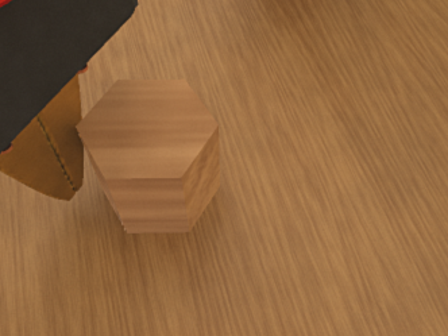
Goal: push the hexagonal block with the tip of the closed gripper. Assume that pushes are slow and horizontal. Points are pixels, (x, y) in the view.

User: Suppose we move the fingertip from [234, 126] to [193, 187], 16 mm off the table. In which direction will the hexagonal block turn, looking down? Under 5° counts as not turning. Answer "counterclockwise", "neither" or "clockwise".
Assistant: clockwise

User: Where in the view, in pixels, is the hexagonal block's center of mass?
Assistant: [154, 159]
